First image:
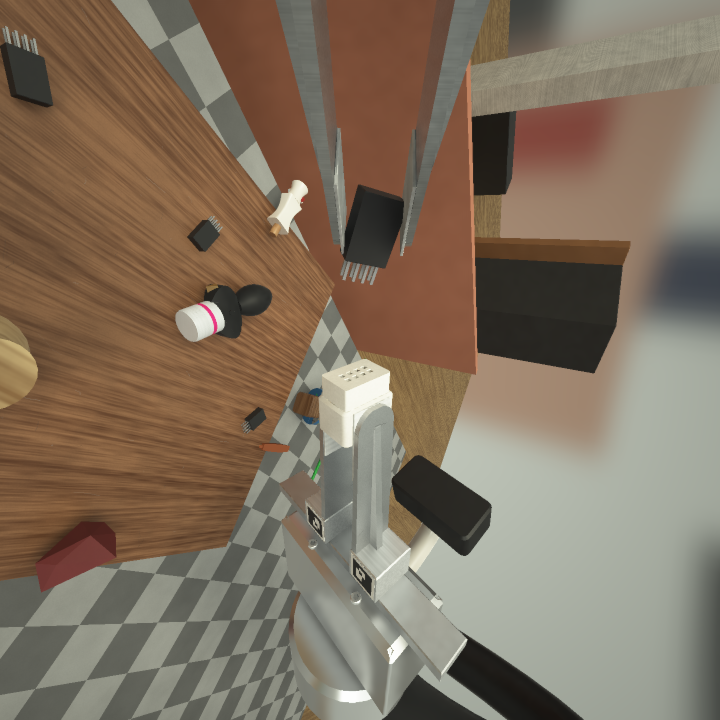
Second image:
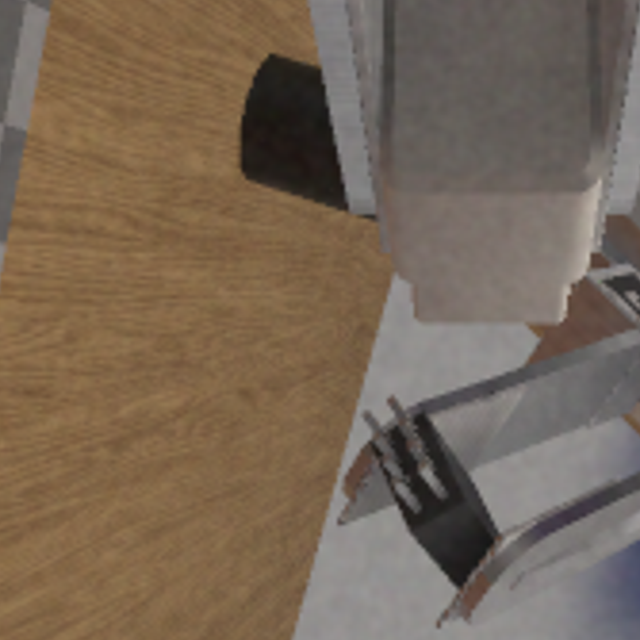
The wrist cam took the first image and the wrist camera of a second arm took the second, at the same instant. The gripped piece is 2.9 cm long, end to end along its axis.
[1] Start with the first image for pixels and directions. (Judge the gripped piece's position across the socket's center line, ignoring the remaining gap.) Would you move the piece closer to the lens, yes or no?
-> Yes
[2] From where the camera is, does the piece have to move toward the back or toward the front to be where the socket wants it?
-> front
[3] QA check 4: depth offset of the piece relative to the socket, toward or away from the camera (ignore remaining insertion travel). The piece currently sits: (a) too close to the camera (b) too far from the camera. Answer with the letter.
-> b
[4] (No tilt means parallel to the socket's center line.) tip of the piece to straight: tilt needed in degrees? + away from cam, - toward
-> -10°
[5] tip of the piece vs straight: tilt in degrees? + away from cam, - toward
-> +10°
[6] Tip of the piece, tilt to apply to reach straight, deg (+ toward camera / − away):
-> 10°
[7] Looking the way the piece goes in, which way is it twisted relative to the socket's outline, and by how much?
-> Clockwise, 24°
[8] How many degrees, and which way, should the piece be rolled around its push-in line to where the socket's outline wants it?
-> 24° counterclockwise.
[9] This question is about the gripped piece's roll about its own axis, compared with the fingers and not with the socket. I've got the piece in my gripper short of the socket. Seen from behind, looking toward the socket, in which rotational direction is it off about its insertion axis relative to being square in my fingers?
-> Counter-clockwise
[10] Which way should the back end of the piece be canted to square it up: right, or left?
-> It should be canted left.
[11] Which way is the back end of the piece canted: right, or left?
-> It's canted right.
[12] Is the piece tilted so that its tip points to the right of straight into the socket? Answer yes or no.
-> no
